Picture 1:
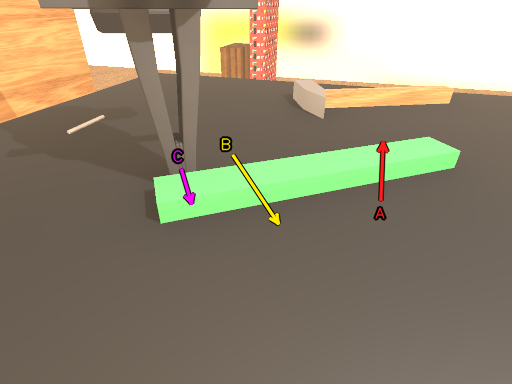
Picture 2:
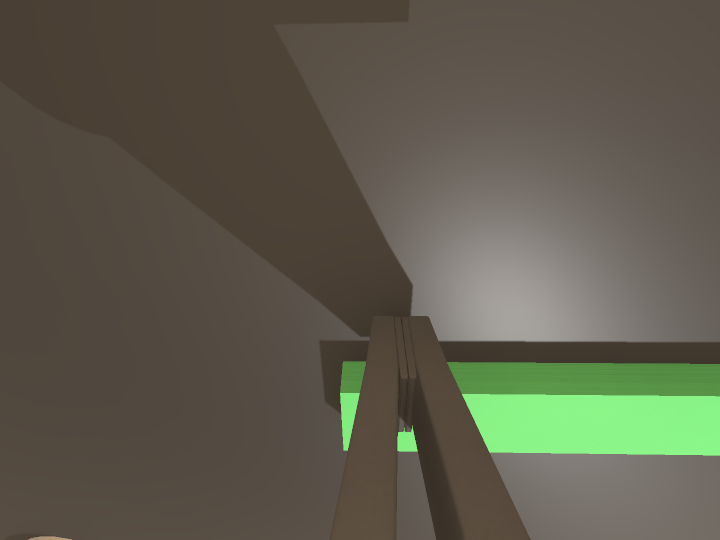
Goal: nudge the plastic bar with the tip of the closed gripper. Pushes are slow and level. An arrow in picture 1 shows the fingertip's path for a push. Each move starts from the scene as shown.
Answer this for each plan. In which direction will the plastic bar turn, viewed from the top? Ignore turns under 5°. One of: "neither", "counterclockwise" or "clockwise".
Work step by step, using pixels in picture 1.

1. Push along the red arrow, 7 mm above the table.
Center of mass: [319, 172]
Path: [380, 199] to [383, 143]
Looking along the push, its line passes 44 mm right of the center of mass.
Pushing on the right turns it counterclockwise.
Answer: counterclockwise

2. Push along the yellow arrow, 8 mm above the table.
Center of mass: [319, 172]
Path: [233, 155] to [278, 223]
Looking along the push, its line passes 54 mm right of the center of mass.
Pushing on the right turns it counterclockwise.
Answer: counterclockwise
